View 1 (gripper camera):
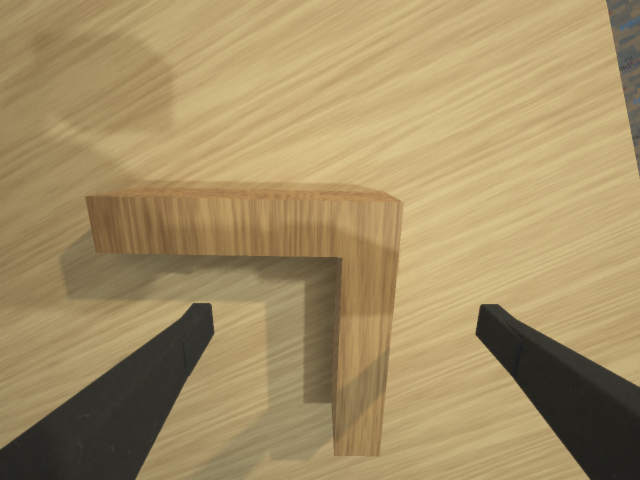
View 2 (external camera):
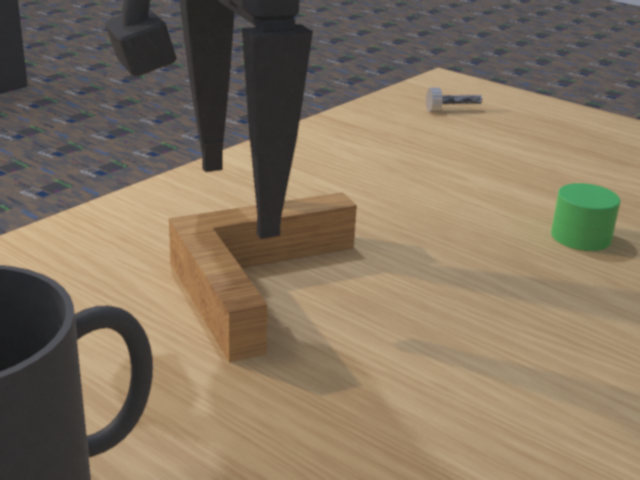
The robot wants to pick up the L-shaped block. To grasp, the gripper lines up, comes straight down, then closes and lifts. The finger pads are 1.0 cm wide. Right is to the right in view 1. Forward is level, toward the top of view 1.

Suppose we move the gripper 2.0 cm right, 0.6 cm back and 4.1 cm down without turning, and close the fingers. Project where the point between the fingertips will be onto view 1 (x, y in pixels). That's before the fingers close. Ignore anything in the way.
(377, 287)

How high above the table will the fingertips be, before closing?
0.9 cm

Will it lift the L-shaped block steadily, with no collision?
Yes

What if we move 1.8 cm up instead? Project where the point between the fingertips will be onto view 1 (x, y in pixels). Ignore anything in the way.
(350, 349)

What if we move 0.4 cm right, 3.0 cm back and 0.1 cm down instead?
(352, 386)

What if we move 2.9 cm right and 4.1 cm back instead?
(416, 411)

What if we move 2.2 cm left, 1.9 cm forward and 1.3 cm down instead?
(286, 257)

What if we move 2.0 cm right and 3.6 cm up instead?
(439, 396)

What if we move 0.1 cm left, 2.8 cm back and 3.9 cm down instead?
(336, 328)

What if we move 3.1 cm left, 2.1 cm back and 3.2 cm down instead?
(275, 323)

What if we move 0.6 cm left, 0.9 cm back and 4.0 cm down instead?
(326, 292)
